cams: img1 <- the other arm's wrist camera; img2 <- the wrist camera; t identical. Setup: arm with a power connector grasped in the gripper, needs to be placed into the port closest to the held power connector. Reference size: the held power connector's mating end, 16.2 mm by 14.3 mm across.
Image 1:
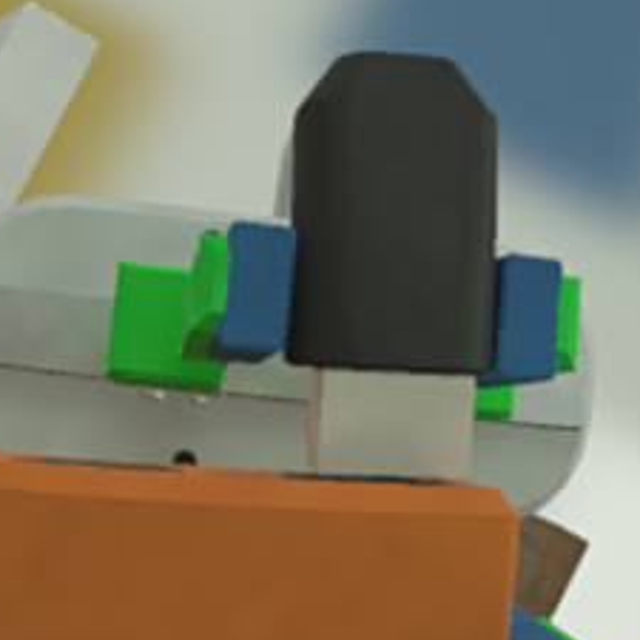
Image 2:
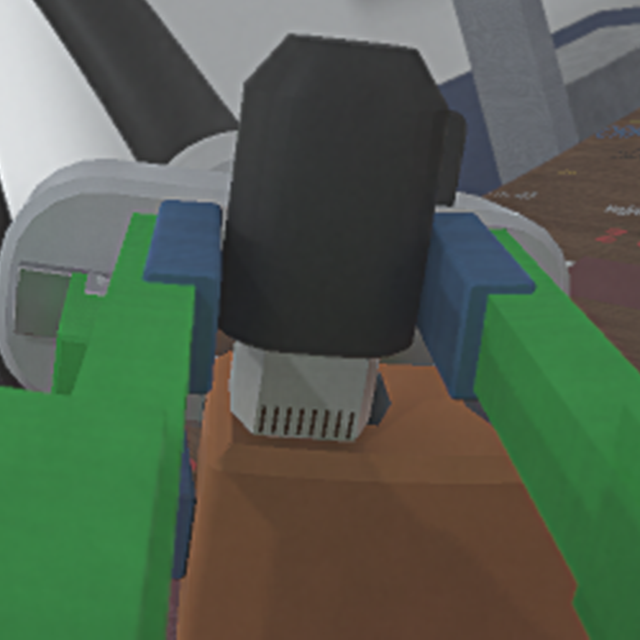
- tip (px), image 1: [379, 470]
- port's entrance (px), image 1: [357, 479]
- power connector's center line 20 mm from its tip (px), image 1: [390, 287]
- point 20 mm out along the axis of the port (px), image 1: [367, 285]
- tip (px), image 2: [298, 412]
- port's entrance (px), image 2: [324, 394]
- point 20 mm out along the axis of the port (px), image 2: [349, 249]
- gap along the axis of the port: 1 mm
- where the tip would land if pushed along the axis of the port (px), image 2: [297, 418]
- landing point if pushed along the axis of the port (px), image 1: [378, 477]
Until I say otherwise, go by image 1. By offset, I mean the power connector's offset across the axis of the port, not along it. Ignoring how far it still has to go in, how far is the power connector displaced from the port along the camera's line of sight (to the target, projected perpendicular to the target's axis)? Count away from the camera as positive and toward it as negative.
+7 mm
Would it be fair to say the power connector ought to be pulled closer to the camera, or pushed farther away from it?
pulled
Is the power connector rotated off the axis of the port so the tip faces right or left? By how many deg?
1 degree left
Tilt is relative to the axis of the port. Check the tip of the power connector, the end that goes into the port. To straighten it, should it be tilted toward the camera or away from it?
Toward the camera
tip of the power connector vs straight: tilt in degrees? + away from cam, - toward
+4°
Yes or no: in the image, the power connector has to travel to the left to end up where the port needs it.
Yes
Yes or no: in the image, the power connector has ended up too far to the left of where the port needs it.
No
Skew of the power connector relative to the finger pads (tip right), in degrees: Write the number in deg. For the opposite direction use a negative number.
3
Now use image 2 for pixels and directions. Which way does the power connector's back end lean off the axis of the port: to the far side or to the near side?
far side
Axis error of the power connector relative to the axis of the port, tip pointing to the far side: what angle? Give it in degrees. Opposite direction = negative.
-4
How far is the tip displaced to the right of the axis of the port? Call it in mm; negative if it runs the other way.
-3
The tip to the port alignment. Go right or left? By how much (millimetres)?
3 mm right
